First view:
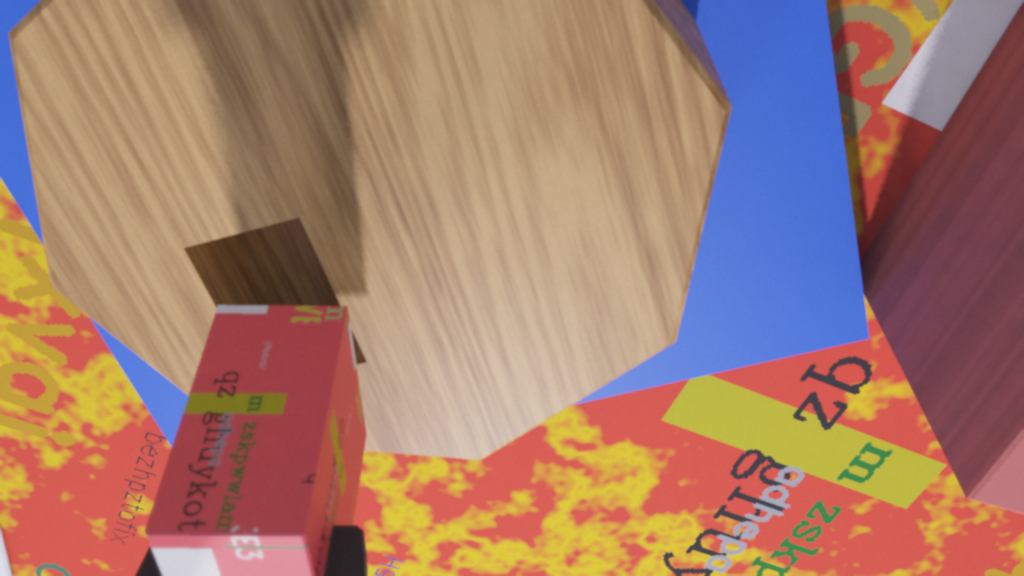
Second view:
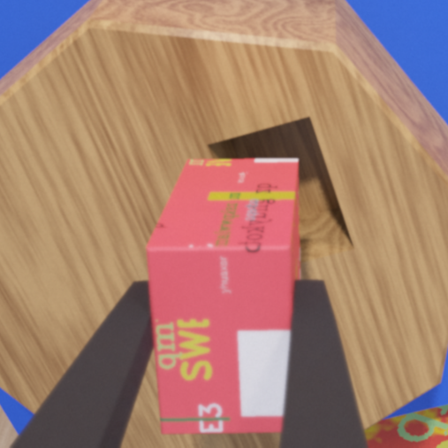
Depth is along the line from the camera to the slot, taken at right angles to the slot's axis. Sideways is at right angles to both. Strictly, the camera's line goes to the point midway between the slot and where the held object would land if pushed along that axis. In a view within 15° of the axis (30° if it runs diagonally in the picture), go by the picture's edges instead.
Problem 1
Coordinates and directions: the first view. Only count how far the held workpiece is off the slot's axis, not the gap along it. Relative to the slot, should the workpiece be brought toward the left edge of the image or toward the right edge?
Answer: It should be brought toward the left edge.
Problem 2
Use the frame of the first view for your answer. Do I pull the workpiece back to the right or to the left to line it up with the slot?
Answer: left
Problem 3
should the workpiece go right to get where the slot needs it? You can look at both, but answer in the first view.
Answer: no
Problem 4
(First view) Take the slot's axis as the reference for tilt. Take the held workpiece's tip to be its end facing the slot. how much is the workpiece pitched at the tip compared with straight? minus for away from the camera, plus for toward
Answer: +8.2°
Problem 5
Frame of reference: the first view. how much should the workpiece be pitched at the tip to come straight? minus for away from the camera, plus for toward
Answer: -8.2°
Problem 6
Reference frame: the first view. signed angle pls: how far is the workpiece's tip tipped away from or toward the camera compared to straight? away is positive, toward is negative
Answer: -8.2°
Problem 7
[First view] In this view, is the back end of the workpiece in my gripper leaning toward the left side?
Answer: No
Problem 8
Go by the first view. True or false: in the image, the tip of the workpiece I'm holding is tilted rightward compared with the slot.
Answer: False
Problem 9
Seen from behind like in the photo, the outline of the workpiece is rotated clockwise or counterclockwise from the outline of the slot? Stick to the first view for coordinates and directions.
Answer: clockwise
